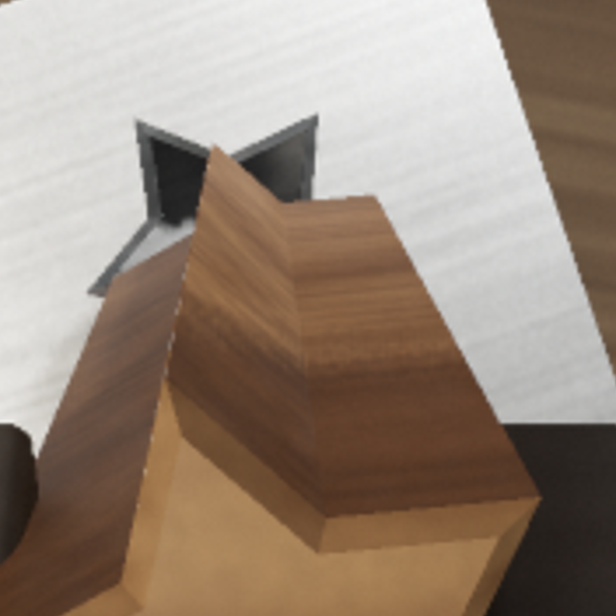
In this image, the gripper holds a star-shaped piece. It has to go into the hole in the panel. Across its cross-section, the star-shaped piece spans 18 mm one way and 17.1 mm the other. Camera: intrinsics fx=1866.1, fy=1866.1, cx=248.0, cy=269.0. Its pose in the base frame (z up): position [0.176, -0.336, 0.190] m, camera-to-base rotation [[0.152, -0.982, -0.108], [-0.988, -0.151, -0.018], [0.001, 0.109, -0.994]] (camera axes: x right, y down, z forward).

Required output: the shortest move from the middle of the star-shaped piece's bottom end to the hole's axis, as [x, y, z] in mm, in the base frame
[-1.0, 1.9, 0.0]
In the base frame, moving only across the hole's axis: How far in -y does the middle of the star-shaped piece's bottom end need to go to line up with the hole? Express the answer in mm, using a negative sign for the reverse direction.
-2
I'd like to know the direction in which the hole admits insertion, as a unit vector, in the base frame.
[0.00, 0.00, -1.00]
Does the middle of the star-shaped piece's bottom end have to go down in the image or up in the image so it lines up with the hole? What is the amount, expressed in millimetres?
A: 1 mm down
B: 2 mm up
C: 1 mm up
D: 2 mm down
A
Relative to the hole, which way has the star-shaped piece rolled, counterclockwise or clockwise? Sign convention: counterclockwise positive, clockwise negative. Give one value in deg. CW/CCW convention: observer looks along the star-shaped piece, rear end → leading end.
-20
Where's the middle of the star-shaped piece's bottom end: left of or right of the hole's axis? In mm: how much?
right, 2 mm
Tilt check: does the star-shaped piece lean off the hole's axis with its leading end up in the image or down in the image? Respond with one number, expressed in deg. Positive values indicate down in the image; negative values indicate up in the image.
-3
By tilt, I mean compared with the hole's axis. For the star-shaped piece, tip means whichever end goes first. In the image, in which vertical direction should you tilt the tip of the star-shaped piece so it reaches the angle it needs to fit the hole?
Down
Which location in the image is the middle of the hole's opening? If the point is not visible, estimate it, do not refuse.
(230,241)
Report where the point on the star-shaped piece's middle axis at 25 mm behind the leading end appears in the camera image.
(259,354)
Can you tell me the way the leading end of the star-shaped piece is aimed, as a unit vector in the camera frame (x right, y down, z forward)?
[0.00, -0.16, 0.99]
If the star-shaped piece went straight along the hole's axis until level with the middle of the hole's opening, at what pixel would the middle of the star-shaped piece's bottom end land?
(255,232)
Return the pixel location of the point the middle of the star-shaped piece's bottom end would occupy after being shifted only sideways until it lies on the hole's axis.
(226,287)
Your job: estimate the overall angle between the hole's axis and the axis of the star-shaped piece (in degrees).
3°
